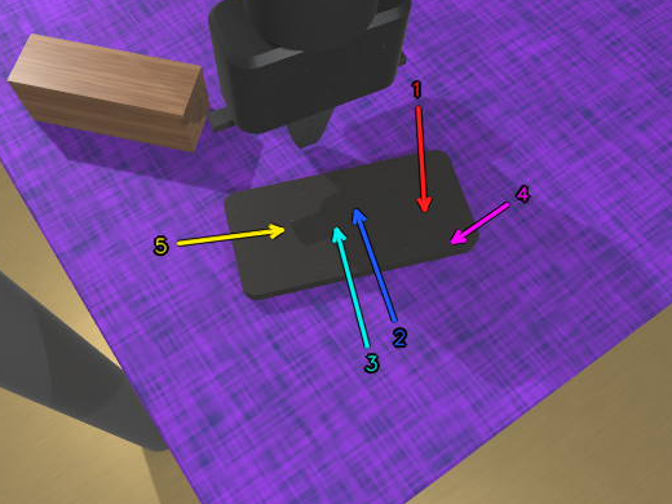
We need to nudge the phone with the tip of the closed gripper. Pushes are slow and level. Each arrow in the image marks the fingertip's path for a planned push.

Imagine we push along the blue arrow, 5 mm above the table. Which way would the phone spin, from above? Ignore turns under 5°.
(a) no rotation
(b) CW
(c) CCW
c
